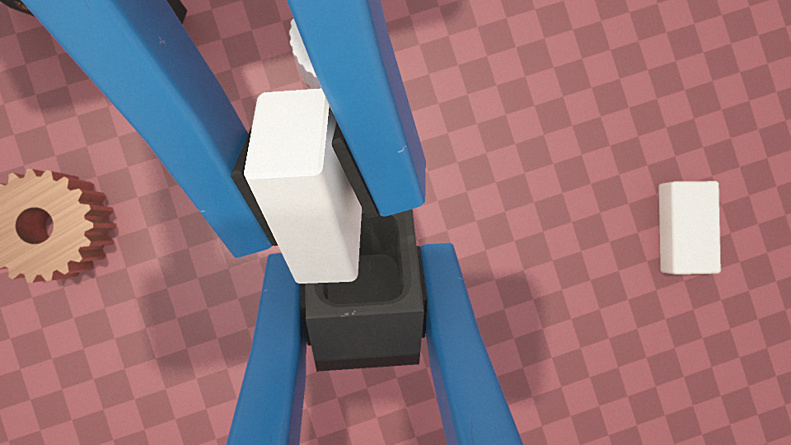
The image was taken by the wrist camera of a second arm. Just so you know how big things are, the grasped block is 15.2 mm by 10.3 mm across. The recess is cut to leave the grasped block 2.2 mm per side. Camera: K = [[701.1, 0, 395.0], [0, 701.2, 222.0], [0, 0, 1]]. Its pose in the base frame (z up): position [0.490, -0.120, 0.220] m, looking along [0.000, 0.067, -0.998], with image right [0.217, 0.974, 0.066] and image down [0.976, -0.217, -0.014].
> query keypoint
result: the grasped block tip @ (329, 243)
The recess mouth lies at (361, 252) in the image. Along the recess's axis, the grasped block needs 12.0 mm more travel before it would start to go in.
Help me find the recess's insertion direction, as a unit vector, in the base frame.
[0.56, -0.08, -0.83]
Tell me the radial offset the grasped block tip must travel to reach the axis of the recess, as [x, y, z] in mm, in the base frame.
[-3.8, 5.9, -3.1]
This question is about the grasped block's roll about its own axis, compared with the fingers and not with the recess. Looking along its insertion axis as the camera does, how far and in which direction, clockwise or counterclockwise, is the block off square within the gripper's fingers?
It's 6° clockwise off square in the fingers.
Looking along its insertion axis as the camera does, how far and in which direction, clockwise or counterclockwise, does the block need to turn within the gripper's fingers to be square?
It needs to turn 6° counterclockwise in the fingers.
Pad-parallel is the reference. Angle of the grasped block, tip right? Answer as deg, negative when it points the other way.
-13
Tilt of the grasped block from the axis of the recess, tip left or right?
right
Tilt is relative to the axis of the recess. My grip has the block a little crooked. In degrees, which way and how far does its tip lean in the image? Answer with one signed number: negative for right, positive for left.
-7°
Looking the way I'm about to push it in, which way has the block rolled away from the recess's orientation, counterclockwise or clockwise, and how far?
Clockwise, 6°.
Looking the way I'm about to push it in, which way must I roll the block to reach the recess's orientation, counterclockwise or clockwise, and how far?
Counterclockwise, 6°.
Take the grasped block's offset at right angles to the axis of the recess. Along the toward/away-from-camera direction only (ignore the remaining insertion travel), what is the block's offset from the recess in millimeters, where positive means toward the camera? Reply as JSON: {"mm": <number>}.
{"mm": 5}
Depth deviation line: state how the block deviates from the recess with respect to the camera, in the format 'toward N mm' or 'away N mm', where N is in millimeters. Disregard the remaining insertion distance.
toward 5 mm
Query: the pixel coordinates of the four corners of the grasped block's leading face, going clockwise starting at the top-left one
(306, 210), (359, 207), (354, 280), (298, 282)
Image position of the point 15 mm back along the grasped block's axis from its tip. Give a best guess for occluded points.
(309, 189)
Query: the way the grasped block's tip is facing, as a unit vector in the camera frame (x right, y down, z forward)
[0.12, 0.56, 0.82]
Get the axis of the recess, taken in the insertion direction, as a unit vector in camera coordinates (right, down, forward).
[-0.01, 0.57, 0.82]
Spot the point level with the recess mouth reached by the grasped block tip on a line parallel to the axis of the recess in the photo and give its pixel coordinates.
(334, 280)
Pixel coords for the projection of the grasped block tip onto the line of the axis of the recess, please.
(359, 214)
